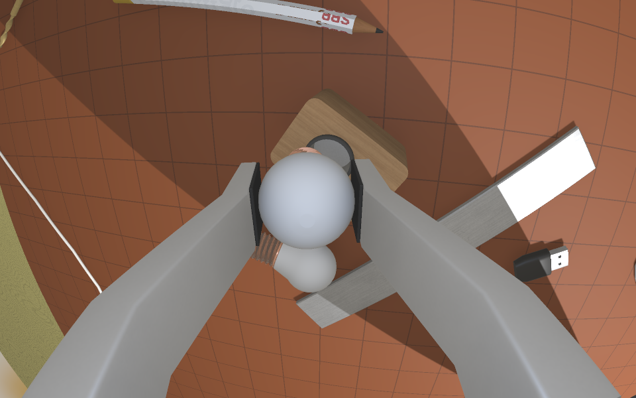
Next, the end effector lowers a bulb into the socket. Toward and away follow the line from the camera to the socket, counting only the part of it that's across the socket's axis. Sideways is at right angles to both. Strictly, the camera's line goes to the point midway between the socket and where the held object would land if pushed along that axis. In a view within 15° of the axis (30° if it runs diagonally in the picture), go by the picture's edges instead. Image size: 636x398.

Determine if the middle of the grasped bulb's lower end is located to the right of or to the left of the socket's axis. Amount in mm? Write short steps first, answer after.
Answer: Leading end at [305, 167], socket at [327, 161]
Gap along the axis ≈ 9.0 mm
Pushed straight in, it lands at [310, 159]
Its miss has a component of 15.5 px to the left
Scale that way ≈ 2.44 px/mm
Offset = 15.5 / 2.44 = 6.4 mm
Answer: 6.4 mm left
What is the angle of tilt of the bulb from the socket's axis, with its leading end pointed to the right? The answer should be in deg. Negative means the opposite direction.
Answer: -10
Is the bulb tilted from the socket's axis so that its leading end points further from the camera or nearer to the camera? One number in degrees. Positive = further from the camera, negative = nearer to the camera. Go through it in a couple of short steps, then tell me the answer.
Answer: Leading end at [305, 167]
30 mm back along its center line: [306, 194]
If it were straight, that would be at [283, 199]
The difference has a component of 14.7 px nearer to the camera
At about 2.81 px/mm, that's 14.7 / 2.81 = 5.2 mm
Its tail end leans asin(5.2 / 30) = 10° that way, so its leading end points further from the camera
Answer: 10
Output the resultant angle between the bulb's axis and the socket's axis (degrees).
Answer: 14
